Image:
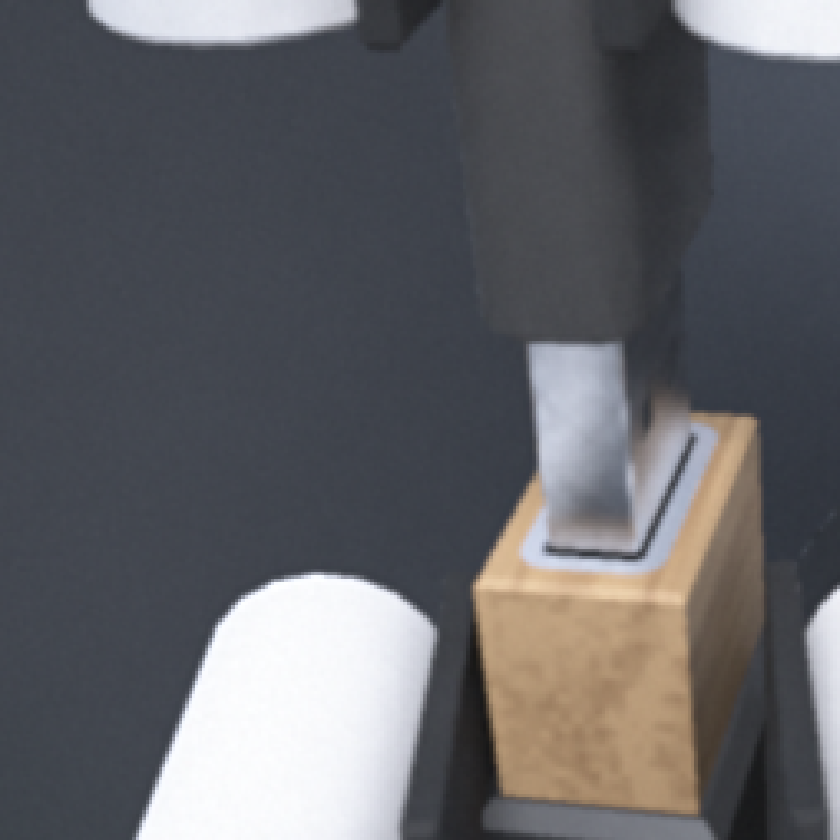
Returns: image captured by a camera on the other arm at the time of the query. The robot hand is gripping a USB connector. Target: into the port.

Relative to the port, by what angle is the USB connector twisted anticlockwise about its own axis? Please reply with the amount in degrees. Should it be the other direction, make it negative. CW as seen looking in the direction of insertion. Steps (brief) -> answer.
Across its leading end, its midline runs from (579, 486) to (666, 492)
Matched to the port, that would run from (579, 486) to (666, 492)
So it's rolled about 0°
=> 0
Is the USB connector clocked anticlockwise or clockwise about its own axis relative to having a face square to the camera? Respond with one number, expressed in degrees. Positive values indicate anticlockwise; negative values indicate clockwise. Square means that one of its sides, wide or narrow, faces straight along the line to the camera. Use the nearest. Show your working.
Across its leading end, its midline runs from (579, 486) to (666, 492)
Square to the camera, that would run from (577, 493) to (667, 486)
So it's rolled about 16° clockwise
=> -16
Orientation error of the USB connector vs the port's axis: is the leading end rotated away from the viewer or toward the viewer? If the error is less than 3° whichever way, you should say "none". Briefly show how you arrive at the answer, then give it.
Leading end at (622, 489)
20 mm back along its center line: (589, 91)
If it were straight, that would be at (589, 91)
The difference has a component of 0.0 px toward the viewer
At about 8.07 px/mm, that's 0.0 / 8.07 = 0.0 mm
Its tail end leans asin(0.0 / 20) = 0° that way
=> none
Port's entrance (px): (623, 492)
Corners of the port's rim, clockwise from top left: (604, 428), (700, 434), (643, 563), (539, 555)
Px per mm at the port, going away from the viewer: 10.2
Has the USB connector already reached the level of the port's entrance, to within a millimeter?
Yes
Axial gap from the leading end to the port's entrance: 0.1 mm
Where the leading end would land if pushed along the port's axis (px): (623, 492)
